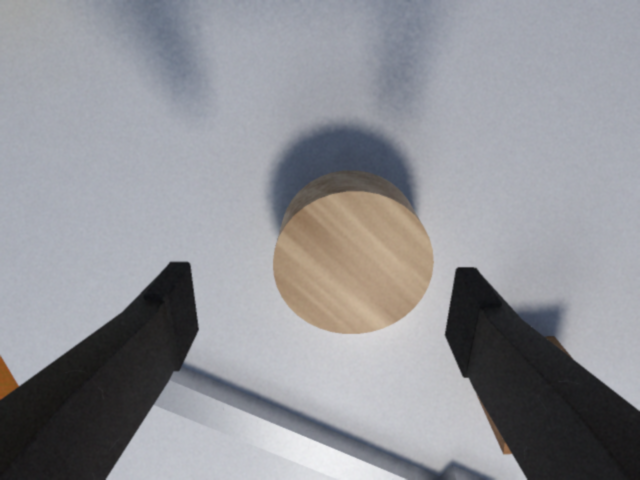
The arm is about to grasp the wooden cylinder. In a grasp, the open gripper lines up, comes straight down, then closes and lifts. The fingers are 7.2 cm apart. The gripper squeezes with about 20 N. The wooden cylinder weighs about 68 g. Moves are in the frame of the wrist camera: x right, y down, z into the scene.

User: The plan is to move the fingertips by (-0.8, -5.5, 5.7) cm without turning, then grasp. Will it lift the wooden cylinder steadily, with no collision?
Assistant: No

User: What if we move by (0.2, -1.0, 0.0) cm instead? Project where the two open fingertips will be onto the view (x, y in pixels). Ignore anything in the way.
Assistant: (202, 261) and (456, 266)

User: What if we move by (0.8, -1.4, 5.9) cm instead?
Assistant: (255, 245) and (423, 248)

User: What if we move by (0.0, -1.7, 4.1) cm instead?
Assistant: (228, 237) and (415, 241)

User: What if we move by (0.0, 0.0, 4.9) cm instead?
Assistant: (232, 280) and (410, 283)

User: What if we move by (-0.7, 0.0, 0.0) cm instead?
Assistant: (171, 297) and (425, 302)

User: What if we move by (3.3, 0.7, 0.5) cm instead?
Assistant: (312, 318) and (556, 323)
